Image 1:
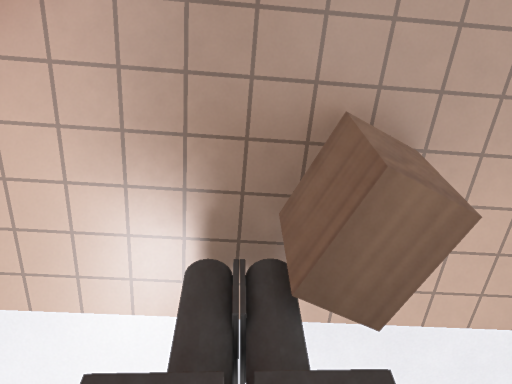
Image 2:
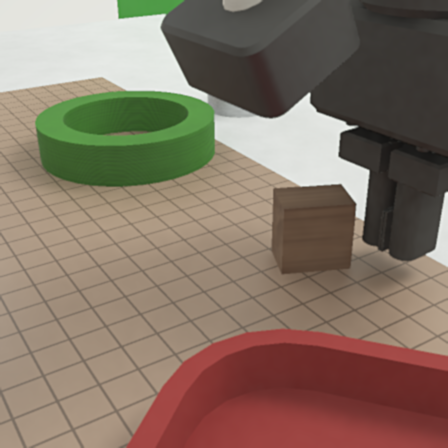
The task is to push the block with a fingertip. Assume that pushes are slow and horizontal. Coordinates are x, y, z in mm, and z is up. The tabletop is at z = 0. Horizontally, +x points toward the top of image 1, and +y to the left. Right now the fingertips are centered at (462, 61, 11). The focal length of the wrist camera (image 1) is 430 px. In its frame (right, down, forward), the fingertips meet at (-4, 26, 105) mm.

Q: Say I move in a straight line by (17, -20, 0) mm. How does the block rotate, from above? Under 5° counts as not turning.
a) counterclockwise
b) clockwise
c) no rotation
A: c

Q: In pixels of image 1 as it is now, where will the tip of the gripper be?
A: (323, 238)
